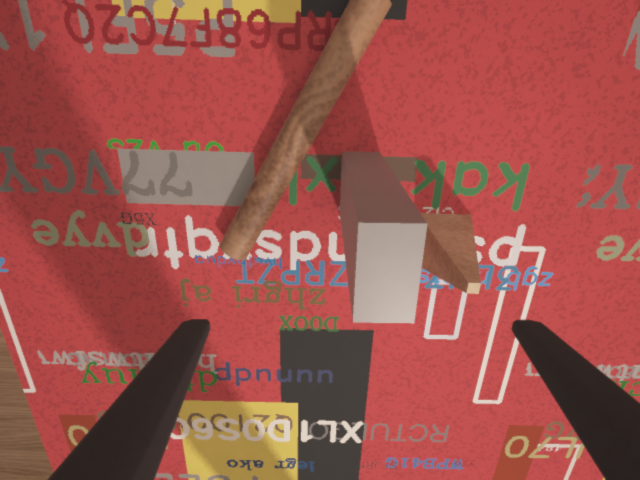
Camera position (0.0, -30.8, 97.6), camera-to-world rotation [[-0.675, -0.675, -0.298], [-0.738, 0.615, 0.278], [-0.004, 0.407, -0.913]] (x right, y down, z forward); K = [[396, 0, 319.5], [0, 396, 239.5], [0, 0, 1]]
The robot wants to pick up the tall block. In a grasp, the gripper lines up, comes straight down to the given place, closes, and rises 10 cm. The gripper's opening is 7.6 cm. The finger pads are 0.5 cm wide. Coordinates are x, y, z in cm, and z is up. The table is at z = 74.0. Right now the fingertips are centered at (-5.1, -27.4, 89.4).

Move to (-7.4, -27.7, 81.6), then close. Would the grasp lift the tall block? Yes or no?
Yes

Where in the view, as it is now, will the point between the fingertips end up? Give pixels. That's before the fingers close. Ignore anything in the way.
(382, 247)

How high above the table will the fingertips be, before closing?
7.6 cm

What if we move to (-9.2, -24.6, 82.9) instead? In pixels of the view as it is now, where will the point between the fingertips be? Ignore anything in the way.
(357, 328)

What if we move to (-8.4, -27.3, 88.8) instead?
(427, 382)
